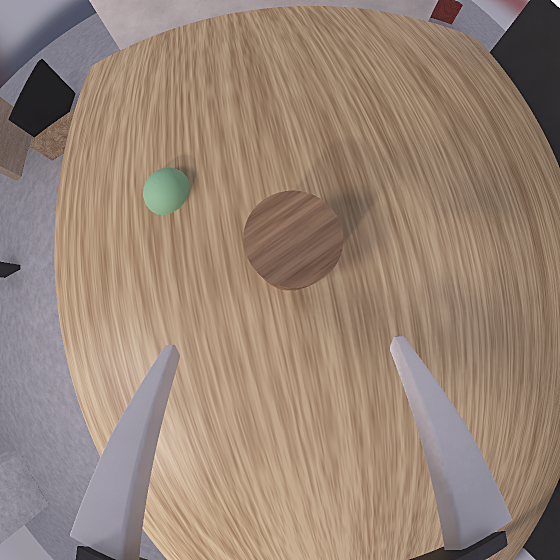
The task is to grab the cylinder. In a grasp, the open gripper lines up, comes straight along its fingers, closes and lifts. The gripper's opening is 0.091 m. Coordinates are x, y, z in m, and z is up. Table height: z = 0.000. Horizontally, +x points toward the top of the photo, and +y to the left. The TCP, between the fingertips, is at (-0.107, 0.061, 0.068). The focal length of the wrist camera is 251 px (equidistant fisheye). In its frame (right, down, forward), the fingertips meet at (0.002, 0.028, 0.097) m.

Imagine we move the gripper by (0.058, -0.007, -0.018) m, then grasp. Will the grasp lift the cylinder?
Yes

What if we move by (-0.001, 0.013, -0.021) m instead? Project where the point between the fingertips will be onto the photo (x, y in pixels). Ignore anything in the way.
(257, 343)

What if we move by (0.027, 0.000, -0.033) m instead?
(284, 286)

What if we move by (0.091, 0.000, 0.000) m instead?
(284, 143)

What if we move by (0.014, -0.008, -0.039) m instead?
(298, 310)

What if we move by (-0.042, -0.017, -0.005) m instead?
(321, 432)

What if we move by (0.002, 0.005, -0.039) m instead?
(276, 331)

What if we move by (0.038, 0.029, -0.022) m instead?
(225, 262)

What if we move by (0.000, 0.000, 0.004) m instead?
(284, 352)
